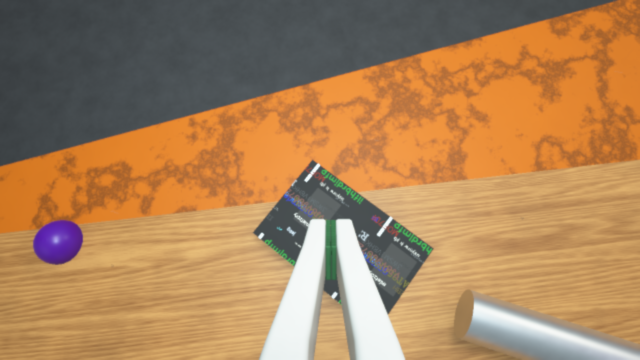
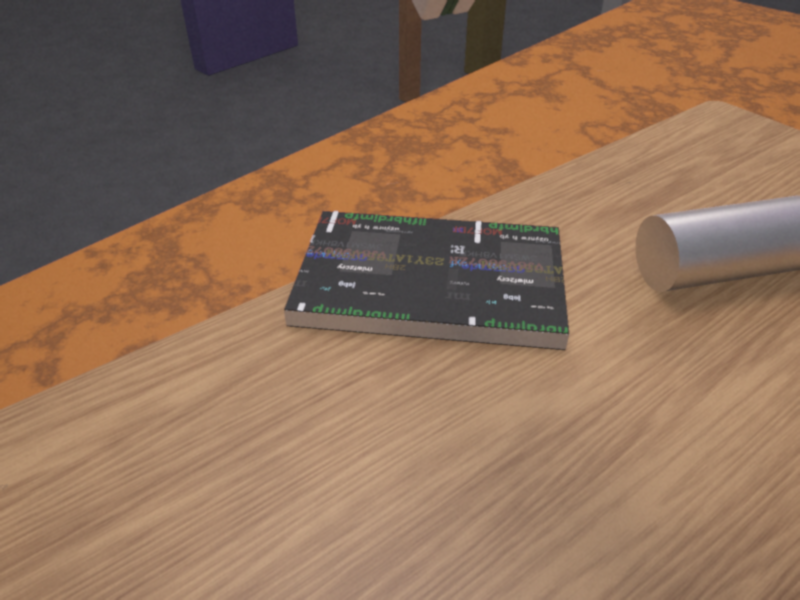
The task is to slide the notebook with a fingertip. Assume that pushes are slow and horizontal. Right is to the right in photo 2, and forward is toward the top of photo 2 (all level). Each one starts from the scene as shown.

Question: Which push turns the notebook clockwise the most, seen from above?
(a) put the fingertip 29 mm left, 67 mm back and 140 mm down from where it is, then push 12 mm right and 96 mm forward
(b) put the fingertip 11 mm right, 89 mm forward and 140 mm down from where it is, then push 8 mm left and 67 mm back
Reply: (a)

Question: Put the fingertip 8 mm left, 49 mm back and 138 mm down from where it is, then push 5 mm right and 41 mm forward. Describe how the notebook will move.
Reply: It slides along with almost no turn.

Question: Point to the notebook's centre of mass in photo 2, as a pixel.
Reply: (431, 273)

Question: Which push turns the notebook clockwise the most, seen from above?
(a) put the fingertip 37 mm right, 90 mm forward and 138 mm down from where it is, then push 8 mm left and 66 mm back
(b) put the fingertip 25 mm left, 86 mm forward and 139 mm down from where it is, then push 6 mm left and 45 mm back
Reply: (a)

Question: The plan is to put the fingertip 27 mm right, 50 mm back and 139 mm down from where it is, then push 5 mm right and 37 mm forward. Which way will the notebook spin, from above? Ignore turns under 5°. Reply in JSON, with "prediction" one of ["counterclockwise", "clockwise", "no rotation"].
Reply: {"prediction": "counterclockwise"}

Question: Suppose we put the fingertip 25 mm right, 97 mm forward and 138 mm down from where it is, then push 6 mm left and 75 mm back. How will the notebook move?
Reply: It slides, and turns clockwise by about 20° (seen from above).
